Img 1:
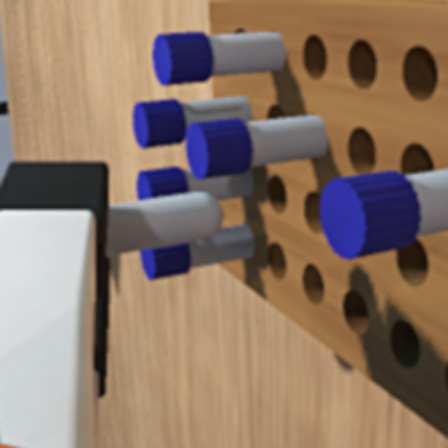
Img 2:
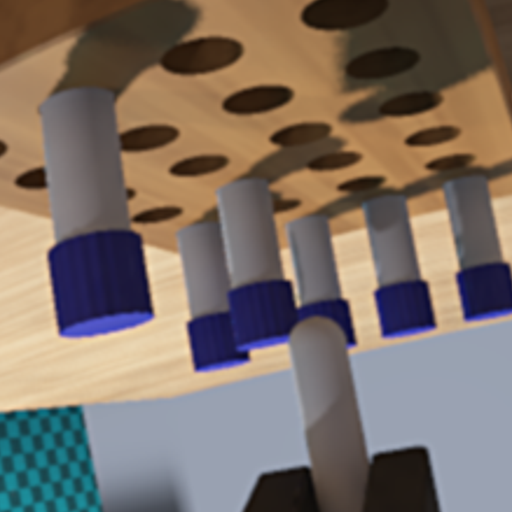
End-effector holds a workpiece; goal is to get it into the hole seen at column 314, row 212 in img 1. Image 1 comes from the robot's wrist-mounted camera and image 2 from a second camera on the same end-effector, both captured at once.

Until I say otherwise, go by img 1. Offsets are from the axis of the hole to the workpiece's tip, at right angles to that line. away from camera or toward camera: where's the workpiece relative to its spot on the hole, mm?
toward camera, 9.4 mm
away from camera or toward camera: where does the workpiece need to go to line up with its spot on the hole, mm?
away from camera, 9.4 mm
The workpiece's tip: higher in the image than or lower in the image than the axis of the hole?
higher
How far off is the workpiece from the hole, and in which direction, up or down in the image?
3.0 mm up
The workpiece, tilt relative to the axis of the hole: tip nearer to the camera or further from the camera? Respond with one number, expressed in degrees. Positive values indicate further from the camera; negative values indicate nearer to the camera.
0
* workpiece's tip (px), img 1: (221, 212)
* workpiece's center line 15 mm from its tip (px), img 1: (144, 224)
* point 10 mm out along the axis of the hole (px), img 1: (273, 219)
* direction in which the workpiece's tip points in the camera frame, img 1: [0.95, -0.15, 0.28]
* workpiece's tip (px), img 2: (311, 318)
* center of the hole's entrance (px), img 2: (334, 161)
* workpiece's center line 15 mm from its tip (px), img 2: (330, 415)
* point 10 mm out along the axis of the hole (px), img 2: (345, 219)
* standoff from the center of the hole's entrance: 25.6 mm
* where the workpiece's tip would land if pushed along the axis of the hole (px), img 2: (283, 159)
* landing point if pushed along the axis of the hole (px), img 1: (336, 194)
